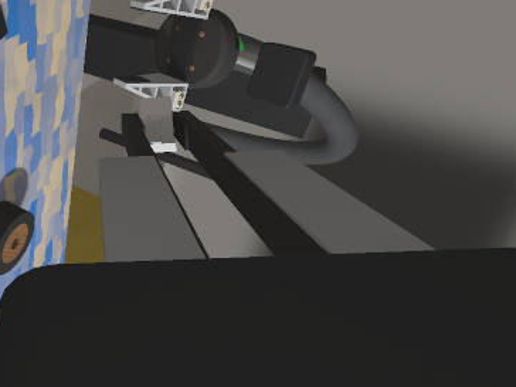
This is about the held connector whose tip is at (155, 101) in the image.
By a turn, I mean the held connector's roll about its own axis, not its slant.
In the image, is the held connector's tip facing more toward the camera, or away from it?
Away
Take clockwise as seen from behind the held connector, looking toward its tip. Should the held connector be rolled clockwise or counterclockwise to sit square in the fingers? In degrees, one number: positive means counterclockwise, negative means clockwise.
-13
